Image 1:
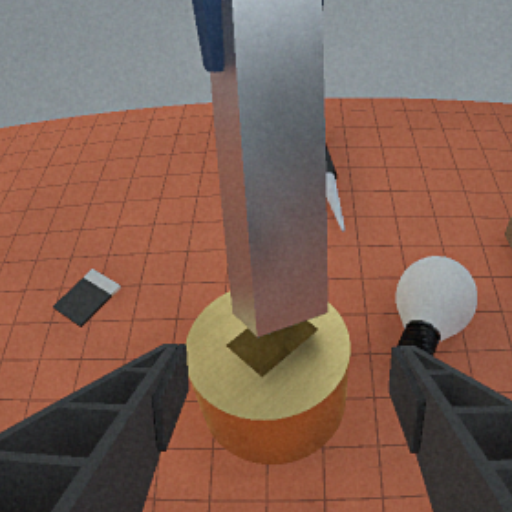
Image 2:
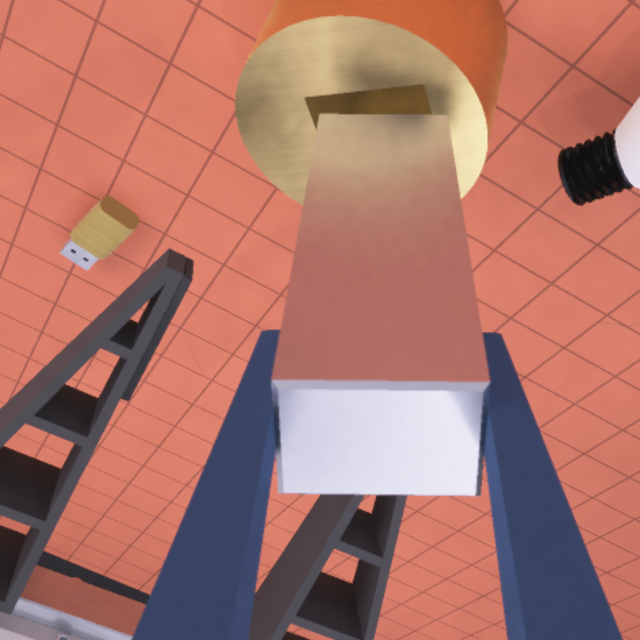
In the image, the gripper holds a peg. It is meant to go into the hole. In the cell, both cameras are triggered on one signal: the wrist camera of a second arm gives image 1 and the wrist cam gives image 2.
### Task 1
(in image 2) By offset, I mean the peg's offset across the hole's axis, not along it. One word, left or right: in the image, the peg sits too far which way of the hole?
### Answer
right
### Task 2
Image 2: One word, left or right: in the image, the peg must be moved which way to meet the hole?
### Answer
left
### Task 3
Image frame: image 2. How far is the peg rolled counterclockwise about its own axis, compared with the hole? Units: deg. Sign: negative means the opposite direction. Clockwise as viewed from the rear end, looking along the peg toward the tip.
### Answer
-13
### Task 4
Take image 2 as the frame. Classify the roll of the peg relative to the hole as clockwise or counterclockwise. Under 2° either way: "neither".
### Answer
Clockwise
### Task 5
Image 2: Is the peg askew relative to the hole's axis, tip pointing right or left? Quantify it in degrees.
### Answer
5° left
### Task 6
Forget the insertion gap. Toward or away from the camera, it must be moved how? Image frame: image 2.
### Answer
Away from the camera
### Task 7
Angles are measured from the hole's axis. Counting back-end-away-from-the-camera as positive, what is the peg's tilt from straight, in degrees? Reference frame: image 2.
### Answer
-21 degrees
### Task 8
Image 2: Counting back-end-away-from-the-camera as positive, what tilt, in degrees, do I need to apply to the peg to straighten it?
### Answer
21 degrees
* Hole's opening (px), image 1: [272, 337]
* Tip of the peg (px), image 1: [280, 315]
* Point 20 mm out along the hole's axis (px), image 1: [268, 305]
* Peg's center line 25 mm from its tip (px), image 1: [276, 254]
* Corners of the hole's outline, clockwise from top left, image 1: [225, 345], [281, 300], [318, 329], [262, 377]
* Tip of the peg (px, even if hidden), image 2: [383, 154]
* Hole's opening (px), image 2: [373, 126]
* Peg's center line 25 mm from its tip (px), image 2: [382, 195]
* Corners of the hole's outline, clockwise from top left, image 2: [303, 97], [424, 84], [442, 154], [328, 164]
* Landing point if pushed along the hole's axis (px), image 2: [391, 126]
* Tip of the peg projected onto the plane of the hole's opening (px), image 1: [281, 331]
